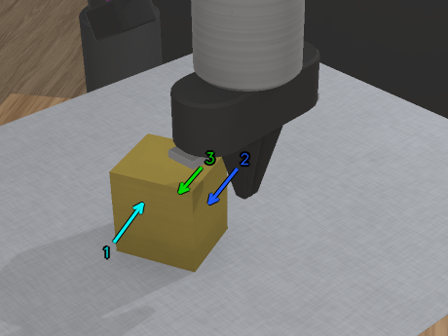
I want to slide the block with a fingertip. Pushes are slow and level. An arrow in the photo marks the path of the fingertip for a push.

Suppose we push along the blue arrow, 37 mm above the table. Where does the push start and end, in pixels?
From (236, 169) to (209, 203)

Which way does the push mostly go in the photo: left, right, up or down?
down

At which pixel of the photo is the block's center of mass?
(170, 201)

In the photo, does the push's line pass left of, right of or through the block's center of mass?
Right of it

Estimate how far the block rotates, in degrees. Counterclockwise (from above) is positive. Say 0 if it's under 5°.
-39
